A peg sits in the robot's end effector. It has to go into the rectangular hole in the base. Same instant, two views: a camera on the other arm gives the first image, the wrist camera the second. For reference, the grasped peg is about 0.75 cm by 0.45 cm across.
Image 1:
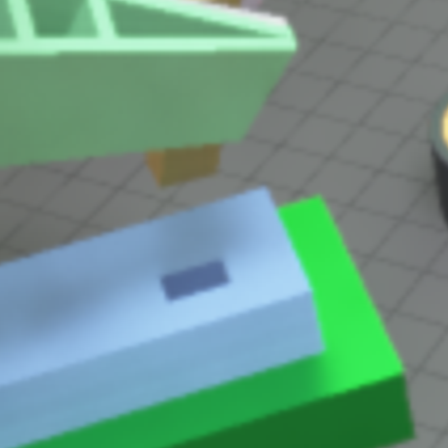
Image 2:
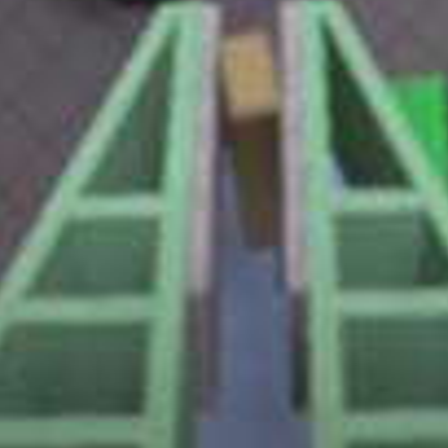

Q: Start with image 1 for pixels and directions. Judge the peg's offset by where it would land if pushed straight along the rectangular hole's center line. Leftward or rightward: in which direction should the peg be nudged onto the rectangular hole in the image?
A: Leftward

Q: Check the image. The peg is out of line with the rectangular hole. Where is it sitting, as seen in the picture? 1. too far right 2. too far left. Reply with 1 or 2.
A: 1

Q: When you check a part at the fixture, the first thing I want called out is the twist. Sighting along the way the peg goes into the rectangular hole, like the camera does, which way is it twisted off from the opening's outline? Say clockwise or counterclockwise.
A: counterclockwise

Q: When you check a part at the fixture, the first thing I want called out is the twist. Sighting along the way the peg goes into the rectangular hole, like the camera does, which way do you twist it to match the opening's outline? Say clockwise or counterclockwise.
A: clockwise

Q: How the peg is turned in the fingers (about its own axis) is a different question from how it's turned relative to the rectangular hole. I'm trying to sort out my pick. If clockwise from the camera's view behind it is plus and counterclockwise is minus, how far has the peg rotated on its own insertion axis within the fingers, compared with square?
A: -10°

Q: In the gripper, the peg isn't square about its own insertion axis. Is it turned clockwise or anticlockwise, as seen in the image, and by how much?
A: anticlockwise, 10°

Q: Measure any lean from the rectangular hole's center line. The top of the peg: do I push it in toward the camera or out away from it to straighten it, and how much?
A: Out away from the camera, 13 degrees

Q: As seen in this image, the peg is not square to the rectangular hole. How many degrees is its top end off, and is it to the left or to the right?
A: 15 degrees, to the right

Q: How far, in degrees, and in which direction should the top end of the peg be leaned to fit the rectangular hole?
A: 15° to the left

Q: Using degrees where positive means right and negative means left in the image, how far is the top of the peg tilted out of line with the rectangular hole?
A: 15°
